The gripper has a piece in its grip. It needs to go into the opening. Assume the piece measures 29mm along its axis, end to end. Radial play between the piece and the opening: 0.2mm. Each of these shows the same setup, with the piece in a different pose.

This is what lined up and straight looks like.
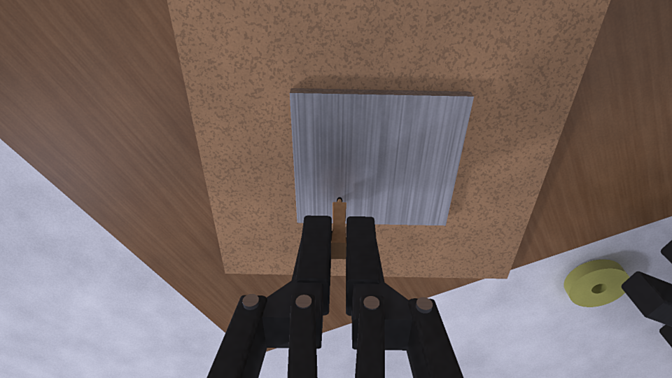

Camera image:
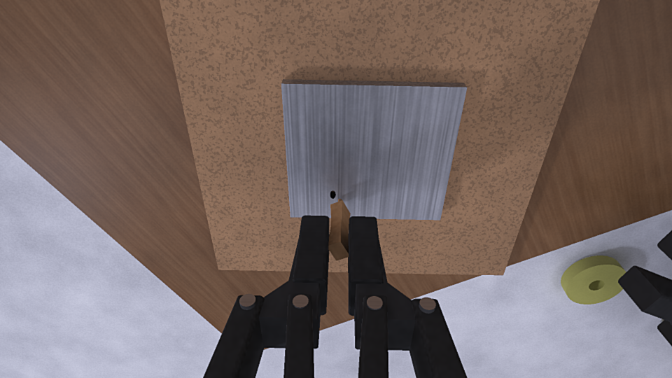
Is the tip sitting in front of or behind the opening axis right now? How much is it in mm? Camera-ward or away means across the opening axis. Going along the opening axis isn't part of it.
2.6 mm behind
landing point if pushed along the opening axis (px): (340, 200)
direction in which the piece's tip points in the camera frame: [0.03, -0.59, 0.81]

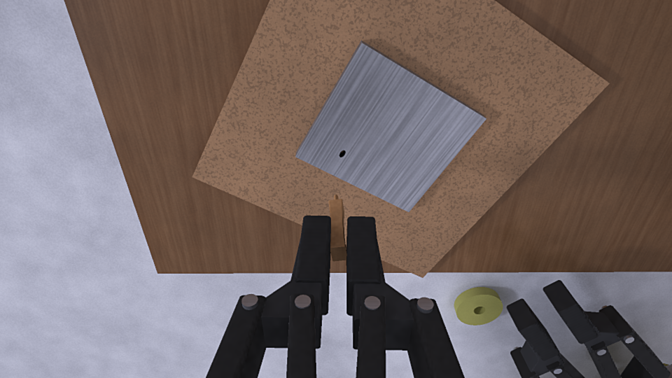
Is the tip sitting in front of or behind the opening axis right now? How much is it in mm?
5.1 mm behind
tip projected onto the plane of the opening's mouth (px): (336, 163)
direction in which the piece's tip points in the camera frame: [-0.04, -0.69, 0.72]
